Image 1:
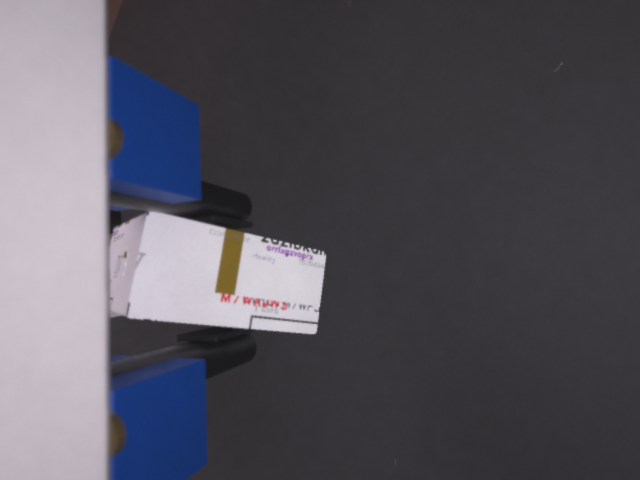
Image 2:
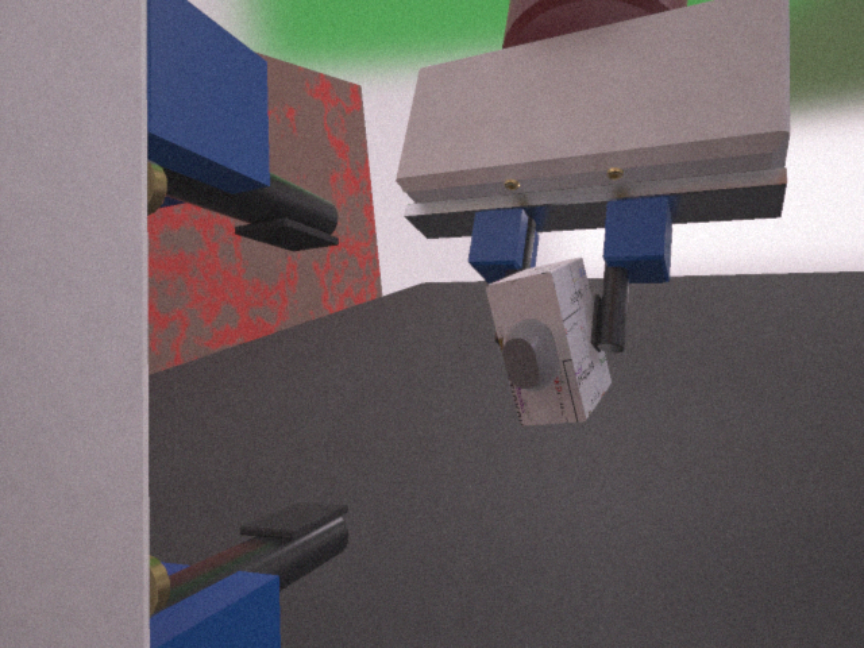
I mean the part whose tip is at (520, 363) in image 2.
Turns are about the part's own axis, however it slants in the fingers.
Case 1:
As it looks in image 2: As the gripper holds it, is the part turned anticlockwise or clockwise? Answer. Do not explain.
anticlockwise

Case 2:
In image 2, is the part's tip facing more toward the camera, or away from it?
toward

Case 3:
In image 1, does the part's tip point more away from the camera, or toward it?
away
